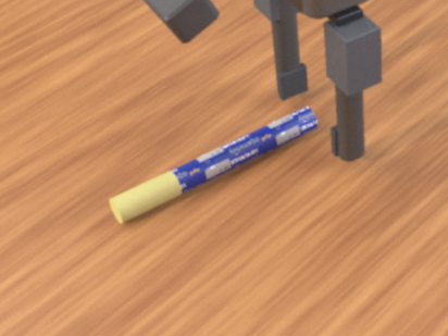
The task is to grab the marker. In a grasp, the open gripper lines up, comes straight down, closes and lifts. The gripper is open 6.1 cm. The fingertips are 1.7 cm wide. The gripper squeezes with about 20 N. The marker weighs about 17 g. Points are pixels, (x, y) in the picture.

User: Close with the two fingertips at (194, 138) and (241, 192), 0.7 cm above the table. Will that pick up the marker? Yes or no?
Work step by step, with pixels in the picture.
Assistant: Way in: clear.
The fingers overlap it by 0.9 cm from their tips.
Width at the pads: 1.5 cm
Once gripped, the pads press on it head-on.
Weight: about 17 g
Center of mass: (217, 162), 0.0 cm horizontally from the middle of where it's gripped
The pads can hold that.
Answer: Yes
